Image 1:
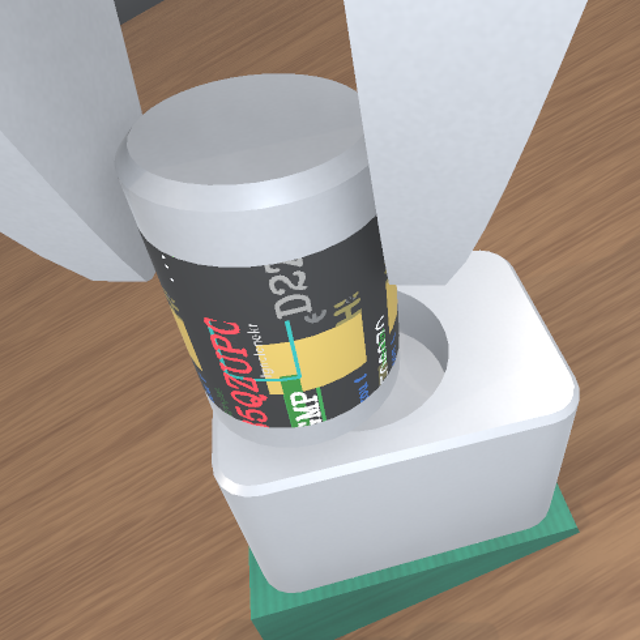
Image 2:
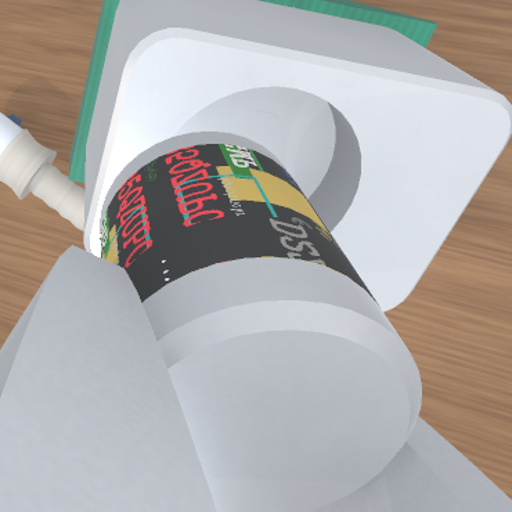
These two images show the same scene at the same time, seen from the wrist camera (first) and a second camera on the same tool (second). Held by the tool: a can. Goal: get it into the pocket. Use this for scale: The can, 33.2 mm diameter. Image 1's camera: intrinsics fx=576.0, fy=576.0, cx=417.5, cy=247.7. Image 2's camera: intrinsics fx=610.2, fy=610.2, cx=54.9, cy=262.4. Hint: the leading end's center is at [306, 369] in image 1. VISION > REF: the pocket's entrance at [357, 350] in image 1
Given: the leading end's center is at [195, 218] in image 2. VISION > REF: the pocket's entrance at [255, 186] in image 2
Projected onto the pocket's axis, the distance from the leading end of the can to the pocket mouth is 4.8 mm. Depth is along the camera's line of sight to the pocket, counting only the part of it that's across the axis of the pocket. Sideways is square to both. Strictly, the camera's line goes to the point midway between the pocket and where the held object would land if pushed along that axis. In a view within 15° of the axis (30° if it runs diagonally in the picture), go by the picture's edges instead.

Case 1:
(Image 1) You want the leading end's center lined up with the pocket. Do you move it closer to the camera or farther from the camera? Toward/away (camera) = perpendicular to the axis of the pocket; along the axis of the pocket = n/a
farther
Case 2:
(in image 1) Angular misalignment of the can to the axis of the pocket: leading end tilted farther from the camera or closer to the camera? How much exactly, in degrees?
1° closer
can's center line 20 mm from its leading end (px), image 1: [288, 286]
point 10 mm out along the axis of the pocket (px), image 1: [352, 314]
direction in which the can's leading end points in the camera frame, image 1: [0.02, 0.77, 0.63]
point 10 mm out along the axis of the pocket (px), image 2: [268, 214]
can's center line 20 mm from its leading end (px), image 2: [216, 285]
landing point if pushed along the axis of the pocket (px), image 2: [191, 205]
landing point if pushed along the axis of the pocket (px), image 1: [310, 385]
